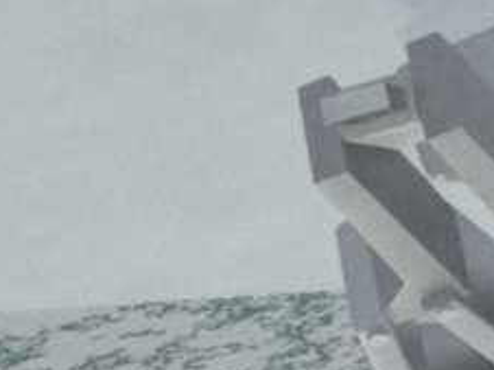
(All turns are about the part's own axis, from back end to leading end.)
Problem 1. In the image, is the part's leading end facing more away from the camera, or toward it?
Toward
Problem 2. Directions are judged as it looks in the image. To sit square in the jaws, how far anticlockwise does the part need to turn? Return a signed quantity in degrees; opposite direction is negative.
6
